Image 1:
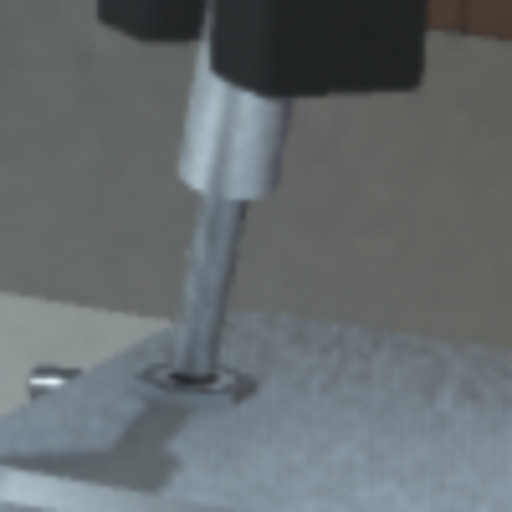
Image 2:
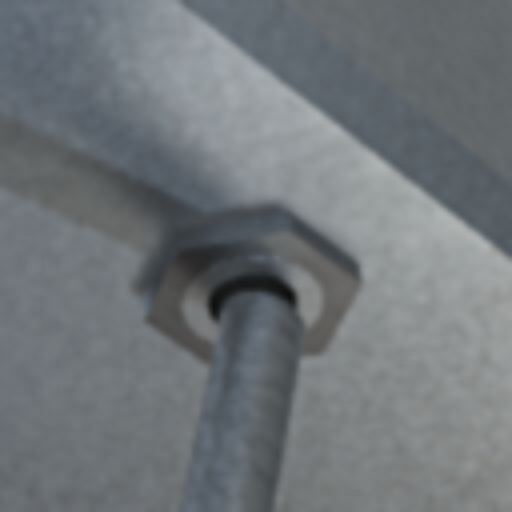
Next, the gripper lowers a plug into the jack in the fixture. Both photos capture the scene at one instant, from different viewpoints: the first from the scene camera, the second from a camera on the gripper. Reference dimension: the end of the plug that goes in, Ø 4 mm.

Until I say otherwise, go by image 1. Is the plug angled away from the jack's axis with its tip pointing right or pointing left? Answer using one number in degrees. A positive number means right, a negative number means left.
-6

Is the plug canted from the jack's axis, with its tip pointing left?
Yes

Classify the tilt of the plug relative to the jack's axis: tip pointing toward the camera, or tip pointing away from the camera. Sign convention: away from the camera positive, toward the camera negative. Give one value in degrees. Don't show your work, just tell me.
14

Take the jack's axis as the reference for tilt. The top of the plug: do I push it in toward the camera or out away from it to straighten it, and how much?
Out away from the camera, 14 degrees

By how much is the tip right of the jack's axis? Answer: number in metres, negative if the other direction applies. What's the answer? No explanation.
-0.0004

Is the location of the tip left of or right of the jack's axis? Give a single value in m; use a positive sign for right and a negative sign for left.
-0.0004

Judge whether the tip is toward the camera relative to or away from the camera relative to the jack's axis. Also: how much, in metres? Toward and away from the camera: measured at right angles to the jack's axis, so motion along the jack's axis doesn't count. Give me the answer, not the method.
Away, 0.0004 m
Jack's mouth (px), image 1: (194, 377)
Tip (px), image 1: (190, 370)
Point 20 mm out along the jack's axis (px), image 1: (210, 138)
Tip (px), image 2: (265, 310)
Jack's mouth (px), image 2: (252, 303)
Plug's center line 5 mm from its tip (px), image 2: (246, 408)
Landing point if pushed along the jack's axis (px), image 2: (264, 300)
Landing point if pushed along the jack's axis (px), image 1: (190, 376)
